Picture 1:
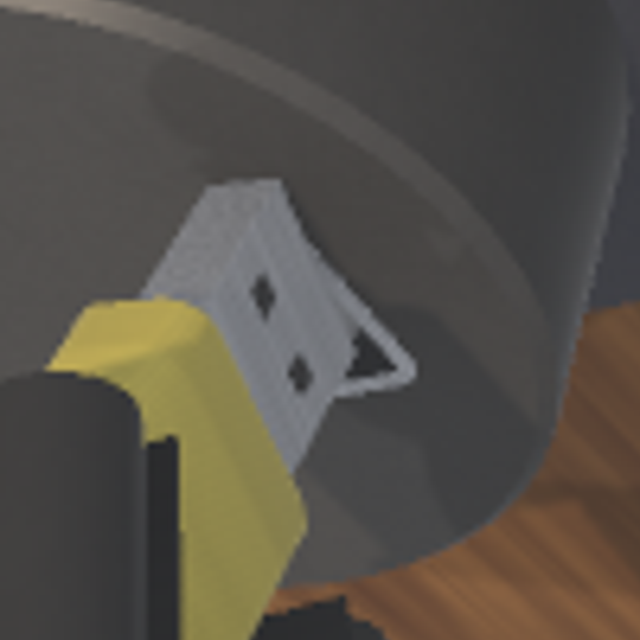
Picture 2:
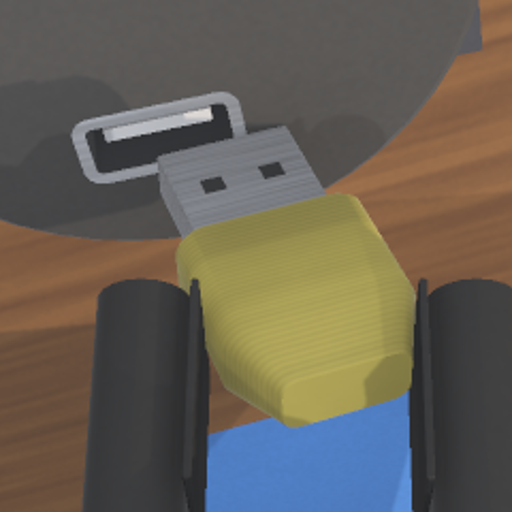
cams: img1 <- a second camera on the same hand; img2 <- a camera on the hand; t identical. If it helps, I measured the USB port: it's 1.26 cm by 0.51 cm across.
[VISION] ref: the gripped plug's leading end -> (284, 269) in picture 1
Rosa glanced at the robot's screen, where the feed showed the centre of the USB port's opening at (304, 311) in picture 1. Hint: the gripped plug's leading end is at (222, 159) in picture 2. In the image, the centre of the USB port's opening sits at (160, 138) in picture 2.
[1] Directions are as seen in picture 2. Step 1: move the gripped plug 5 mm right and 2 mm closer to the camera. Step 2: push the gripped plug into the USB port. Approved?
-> No. That move goes the wrong way. Swing the gripped plug's tail end 13° left, pivoting on its tip. Roll it 8° counterclockwise, as seen from its tail end. Shift the gripped plug 5 mm left and 2 mm closer to the camera. Then slide it straight in.
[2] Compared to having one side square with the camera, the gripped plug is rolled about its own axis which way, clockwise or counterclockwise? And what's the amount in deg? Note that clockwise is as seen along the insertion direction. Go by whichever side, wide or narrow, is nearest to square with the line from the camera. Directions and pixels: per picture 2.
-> 19° clockwise
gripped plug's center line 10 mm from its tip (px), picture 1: (214, 392)
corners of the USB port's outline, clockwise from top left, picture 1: (203, 251), (277, 232), (401, 370), (328, 385)
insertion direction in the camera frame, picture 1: [0.27, -0.85, 0.45]
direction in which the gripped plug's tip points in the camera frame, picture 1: [0.40, -0.72, 0.57]
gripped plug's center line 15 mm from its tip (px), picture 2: (280, 266)
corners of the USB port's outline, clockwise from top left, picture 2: (83, 131), (225, 101), (236, 145), (98, 174)
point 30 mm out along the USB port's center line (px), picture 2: (192, 393)
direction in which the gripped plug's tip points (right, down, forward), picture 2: [-0.35, -0.68, 0.64]
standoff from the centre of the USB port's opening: 1 mm
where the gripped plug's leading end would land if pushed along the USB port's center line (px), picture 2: (221, 148)
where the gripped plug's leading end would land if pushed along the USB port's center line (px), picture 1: (291, 248)
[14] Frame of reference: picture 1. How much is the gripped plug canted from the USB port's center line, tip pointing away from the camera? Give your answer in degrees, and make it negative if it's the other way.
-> 9
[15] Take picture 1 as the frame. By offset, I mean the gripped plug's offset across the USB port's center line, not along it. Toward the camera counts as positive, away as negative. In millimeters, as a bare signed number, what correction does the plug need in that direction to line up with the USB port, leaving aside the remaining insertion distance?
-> -5
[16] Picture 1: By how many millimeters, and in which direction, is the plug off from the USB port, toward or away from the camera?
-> 5 mm toward the camera
